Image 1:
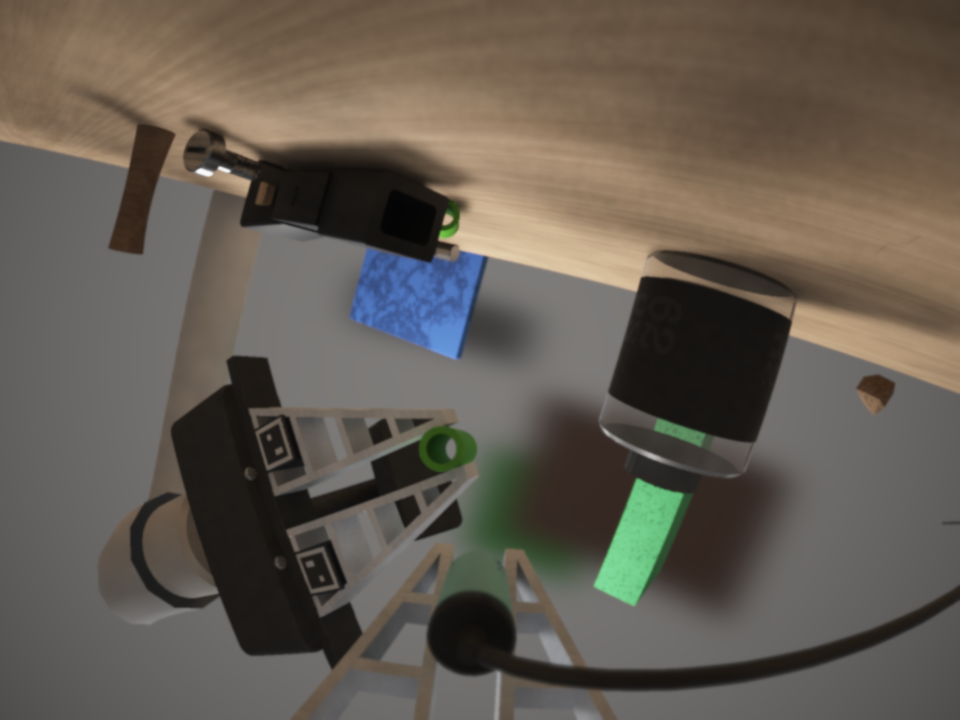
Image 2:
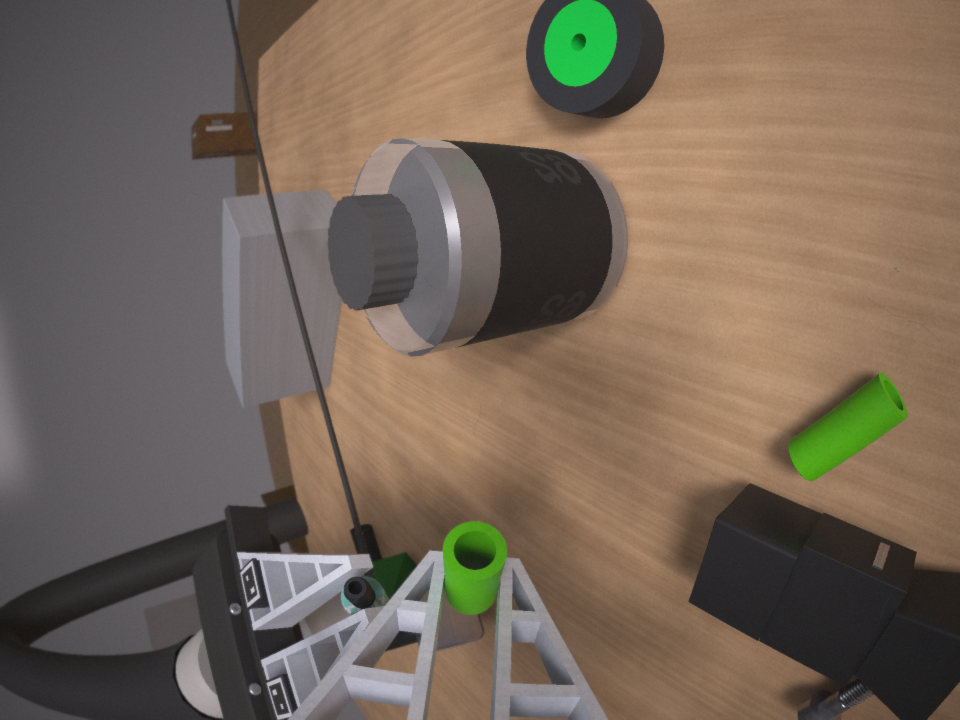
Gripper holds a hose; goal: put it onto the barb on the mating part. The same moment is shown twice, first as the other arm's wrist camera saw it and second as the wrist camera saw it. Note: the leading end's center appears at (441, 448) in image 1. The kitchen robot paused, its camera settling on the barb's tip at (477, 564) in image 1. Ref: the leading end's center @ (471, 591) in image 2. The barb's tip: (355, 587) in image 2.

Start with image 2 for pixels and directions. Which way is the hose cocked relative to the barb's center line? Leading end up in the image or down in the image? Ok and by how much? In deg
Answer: down, 5 deg
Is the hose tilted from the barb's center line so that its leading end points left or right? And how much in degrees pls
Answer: right, 2 deg
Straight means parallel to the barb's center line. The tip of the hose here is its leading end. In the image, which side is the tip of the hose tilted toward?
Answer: Right
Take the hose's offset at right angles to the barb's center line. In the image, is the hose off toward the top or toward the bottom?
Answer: Bottom
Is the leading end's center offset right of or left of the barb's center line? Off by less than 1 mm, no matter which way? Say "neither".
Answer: right
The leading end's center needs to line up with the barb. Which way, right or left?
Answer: left
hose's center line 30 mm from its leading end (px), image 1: (457, 448)
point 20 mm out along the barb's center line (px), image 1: (479, 549)
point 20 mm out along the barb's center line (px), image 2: (342, 572)
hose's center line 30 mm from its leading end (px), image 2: (474, 551)
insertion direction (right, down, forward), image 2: [-0.07, 0.60, 0.79]
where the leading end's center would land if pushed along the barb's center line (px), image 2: (468, 599)
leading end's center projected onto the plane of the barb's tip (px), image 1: (436, 449)
